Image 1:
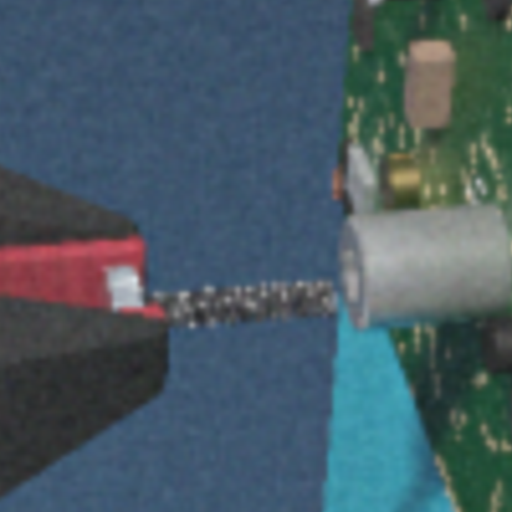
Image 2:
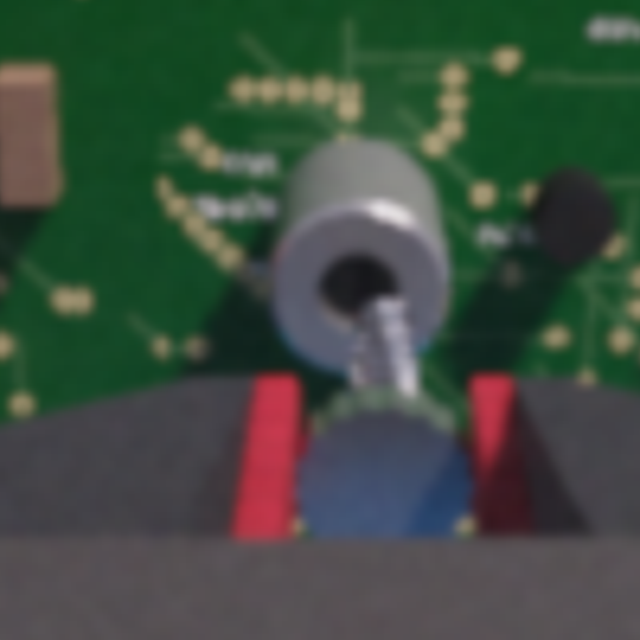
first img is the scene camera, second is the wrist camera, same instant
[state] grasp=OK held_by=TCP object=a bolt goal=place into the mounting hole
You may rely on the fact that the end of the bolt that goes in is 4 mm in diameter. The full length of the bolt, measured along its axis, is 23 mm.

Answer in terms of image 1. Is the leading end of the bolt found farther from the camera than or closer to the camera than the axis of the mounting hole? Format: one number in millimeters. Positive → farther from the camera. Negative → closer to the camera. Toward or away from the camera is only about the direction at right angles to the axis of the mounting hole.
-0.3
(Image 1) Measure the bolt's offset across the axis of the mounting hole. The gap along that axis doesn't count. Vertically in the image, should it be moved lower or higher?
Higher
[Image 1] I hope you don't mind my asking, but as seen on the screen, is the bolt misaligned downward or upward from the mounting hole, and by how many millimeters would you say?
Downward, 2.2 mm
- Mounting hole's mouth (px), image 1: (351, 274)
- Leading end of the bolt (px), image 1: (331, 297)
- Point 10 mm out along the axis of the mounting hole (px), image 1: (255, 283)
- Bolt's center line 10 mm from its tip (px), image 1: (234, 305)
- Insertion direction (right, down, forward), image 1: [0.99, -0.10, 0.09]
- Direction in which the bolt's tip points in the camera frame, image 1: [0.99, -0.08, 0.07]
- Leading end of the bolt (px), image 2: (383, 328)
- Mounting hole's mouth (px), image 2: (358, 292)
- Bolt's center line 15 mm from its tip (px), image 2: (383, 425)
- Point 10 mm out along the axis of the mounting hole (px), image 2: (360, 351)
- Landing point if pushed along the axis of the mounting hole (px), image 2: (383, 315)
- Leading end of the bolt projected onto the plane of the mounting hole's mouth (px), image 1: (353, 295)
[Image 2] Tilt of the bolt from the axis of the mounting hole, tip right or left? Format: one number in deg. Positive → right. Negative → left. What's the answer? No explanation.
1
